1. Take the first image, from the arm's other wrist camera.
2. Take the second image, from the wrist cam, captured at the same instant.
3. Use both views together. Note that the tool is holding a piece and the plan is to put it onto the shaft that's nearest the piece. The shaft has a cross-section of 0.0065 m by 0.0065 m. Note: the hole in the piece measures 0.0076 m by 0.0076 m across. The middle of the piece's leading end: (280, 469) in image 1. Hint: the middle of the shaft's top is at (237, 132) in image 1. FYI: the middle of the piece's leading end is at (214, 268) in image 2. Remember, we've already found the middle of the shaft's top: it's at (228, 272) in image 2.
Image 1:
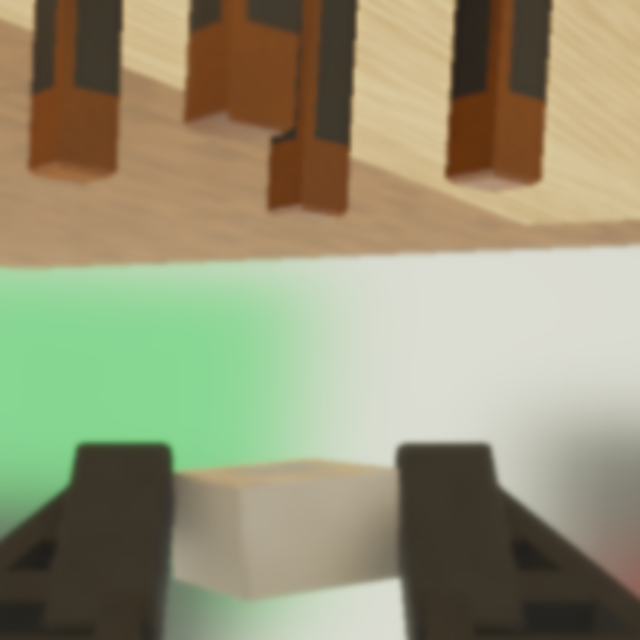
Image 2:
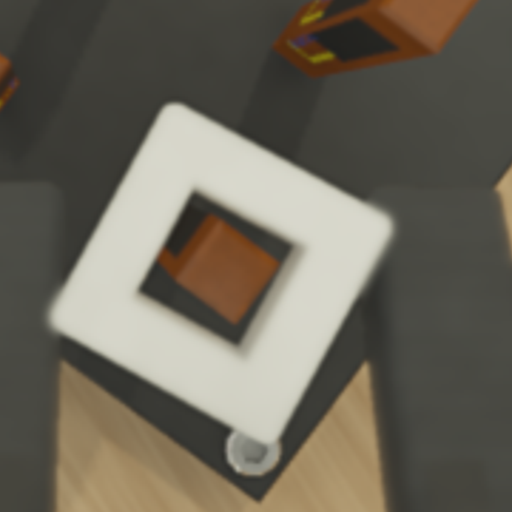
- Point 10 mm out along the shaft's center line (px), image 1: (232, 256)
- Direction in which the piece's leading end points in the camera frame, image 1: [-0.05, -0.99, -0.14]
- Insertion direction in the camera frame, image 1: [0.05, -1.00, -0.06]
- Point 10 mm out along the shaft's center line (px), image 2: (246, 286)
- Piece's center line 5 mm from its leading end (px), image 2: (217, 270)
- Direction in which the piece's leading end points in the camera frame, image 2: [0.06, 0.04, 1.00]
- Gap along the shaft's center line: 27.2 mm
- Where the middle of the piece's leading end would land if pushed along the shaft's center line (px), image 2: (173, 235)
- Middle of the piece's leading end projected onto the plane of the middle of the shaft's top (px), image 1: (296, 143)
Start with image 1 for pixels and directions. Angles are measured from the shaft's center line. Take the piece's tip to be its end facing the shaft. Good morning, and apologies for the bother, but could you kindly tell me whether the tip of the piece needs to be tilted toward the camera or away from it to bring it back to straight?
Away
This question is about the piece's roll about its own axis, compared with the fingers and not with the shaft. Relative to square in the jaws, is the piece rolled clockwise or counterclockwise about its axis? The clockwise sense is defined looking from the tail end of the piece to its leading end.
Clockwise
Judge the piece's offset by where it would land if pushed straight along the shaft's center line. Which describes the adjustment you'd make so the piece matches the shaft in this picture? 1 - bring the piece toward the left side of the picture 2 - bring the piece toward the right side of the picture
1
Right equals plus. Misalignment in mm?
4.8 mm
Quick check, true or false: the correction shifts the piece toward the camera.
True
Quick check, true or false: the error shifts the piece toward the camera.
False
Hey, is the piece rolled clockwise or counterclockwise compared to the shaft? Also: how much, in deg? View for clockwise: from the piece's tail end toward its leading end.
Counterclockwise, 8°
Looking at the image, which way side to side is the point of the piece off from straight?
Left
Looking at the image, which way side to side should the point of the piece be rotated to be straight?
Right
